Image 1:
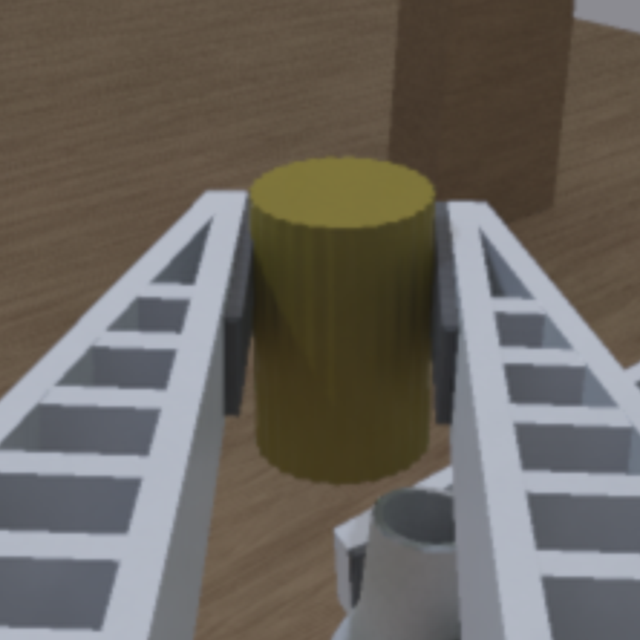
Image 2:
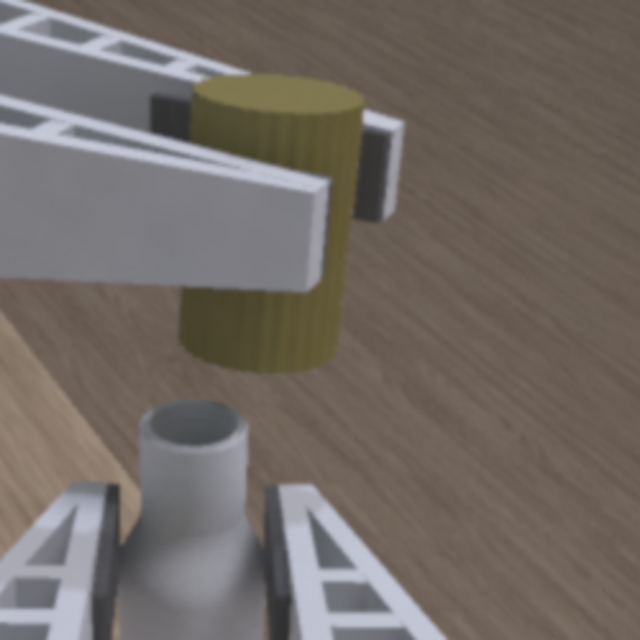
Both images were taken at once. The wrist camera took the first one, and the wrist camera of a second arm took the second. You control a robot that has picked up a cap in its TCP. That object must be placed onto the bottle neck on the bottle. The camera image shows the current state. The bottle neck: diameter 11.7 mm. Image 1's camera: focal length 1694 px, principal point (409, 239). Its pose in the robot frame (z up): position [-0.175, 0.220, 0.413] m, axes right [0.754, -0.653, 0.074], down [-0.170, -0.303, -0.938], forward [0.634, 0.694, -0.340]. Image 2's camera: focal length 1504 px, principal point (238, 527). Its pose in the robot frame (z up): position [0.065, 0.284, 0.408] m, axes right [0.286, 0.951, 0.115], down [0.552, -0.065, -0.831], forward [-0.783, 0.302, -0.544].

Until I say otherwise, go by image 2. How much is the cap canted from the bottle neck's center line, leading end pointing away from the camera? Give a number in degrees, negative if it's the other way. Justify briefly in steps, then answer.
If it were straight, the cap would be seen about 63° from end-on
It's seen about 69° from end-on
Its rear end leans 69 - 63 = 6° away from the camera, so its leading end points towards the camera
So: -6
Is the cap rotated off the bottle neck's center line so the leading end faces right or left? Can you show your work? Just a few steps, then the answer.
Leading end at (257, 343)
20 mm back along its center line: (273, 162)
If it were straight, that would be at (264, 167)
The difference has a component of 8.5 px right
At about 9.69 px/mm, that's 8.5 / 9.69 = 0.9 mm
Its rear end leans asin(0.9 / 20) = 3° that way, so its leading end points left
So: Left
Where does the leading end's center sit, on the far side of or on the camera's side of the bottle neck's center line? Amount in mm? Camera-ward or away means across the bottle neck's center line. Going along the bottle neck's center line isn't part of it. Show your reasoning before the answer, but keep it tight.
Image 2: leading end at (257, 343), bottle neck at (193, 423)
Image 1: leading end at (342, 438), bottle neck at (428, 516)
Let g be the gap along the axis, d the offset away from image 2's camera, and s the offset to the right in image 2
s ≈ 6.7 mm
In image 2 it looks 9.0 mm out along the axis: 0.87 g + 0.5 d - 0.01 s = 9.0
In image 1 it looks -9.7 mm across the axis (right is positive): -0.88 d - 0.48 s = -9.7
Solving: g = 6.2 mm, d = 7.4 mm
So: Far side, 7.4 mm
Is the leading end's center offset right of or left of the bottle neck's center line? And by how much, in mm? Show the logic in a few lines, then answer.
Leading end at (257, 343), bottle neck at (193, 423)
Gap along the axis ≈ 6.2 mm
Pushed straight on, it lands at (255, 392)
Its miss has a component of 61.2 px right
Scale that way ≈ 9.08 px/mm
Offset = 61.2 / 9.08 = 6.7 mm
So: Right, 6.7 mm
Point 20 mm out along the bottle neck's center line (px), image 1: (453, 343)
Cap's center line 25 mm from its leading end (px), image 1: (342, 211)
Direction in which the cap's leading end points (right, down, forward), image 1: [-0.01, 0.91, 0.41]
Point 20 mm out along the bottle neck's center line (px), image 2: (196, 250)
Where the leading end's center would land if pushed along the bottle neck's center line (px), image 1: (336, 490)
